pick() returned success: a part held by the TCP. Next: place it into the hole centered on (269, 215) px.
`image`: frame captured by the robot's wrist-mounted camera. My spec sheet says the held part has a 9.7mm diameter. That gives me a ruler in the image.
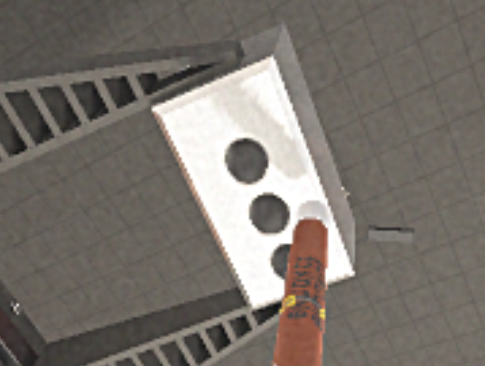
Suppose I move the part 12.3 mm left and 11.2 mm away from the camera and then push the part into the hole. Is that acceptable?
Yes. It's already straight, so go ahead.
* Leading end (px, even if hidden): (312, 215)
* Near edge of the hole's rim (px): (272, 195)
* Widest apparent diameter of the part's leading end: 28 px
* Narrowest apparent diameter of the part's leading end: 27 px
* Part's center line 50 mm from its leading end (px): (303, 304)
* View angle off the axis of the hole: 22°
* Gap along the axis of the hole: 21.0 mm
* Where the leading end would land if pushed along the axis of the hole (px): (316, 187)
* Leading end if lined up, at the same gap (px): (262, 245)
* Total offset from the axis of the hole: 16.6 mm
